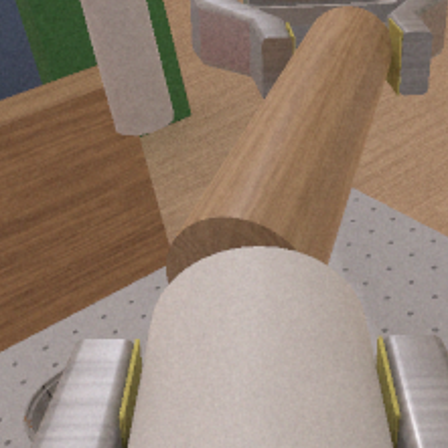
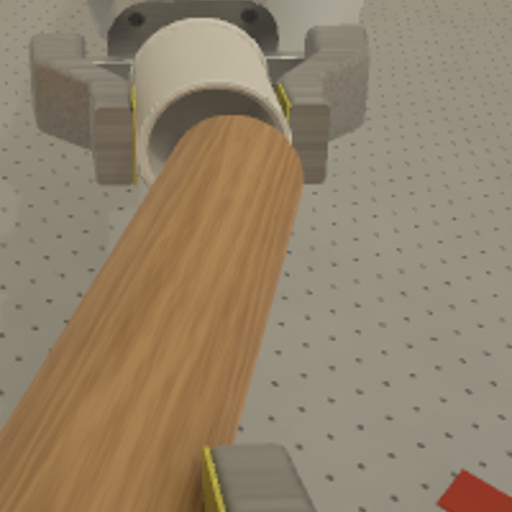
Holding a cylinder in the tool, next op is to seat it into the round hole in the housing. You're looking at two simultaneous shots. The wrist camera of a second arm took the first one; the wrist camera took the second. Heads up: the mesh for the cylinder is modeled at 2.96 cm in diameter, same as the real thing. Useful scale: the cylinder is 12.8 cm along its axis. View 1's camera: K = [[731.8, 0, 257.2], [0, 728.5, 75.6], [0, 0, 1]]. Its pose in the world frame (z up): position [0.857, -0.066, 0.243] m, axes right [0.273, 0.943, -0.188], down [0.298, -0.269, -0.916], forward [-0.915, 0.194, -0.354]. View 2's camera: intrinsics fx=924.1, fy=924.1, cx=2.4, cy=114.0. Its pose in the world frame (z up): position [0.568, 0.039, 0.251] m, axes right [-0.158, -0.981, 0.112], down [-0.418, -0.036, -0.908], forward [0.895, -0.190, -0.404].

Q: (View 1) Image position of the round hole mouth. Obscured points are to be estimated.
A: x=258, y=334
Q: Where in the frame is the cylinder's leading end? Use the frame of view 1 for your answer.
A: x=238, y=283
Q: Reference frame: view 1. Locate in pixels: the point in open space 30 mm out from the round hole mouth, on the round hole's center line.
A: x=257, y=233
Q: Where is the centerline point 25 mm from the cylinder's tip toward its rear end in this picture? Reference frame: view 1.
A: x=272, y=211
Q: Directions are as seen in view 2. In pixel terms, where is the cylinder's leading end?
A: x=235, y=175
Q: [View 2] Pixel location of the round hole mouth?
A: x=213, y=152
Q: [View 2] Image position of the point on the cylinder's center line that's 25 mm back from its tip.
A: x=214, y=224
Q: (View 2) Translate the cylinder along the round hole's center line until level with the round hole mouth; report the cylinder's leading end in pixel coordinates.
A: x=229, y=151
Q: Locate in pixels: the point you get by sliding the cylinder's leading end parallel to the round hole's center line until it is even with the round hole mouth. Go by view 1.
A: x=237, y=334
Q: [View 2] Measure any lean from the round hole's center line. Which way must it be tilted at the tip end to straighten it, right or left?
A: left
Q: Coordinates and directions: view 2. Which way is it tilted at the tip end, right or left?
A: right
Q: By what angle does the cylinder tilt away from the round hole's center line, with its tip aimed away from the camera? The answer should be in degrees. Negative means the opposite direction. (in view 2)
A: 5
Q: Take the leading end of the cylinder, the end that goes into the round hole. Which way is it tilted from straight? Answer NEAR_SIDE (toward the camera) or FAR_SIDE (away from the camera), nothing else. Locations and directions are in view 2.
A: FAR_SIDE
